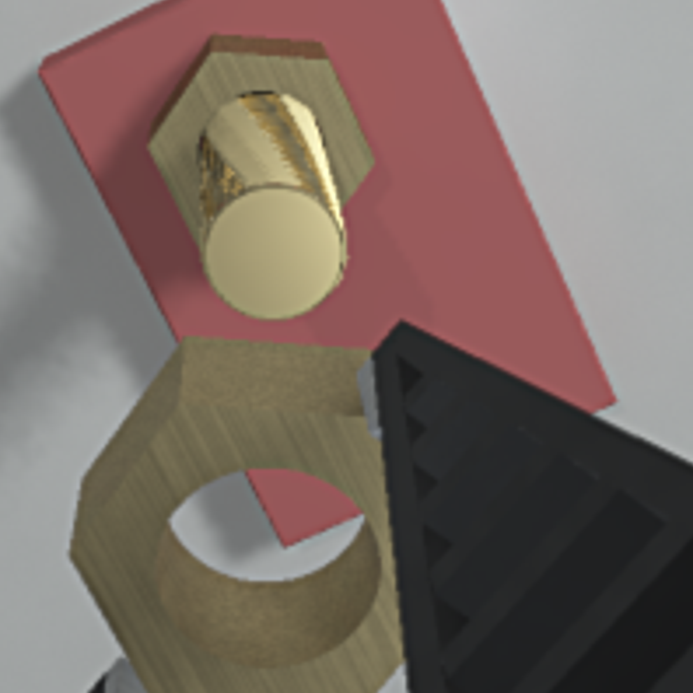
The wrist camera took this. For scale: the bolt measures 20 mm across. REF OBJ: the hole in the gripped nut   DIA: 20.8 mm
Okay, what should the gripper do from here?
Swing the gripped nut's rear end 2.4° towards the camera, pivoting on its leading end. Shift the gripped nut 3.5 mm right and 3.4 mm towards the camera. Then push it straight on.
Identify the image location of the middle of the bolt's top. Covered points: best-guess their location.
[273, 254]
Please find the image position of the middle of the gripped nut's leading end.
[266, 490]
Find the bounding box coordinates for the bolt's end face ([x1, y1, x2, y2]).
[206, 188, 341, 318]
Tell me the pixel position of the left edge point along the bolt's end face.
[206, 260]
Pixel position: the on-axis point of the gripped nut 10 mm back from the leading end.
[267, 535]
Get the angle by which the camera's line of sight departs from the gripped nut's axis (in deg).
25.7
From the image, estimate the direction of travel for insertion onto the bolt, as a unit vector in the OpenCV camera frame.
[0.00, -0.35, 0.94]
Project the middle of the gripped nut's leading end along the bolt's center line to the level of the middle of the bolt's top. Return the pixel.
[250, 280]
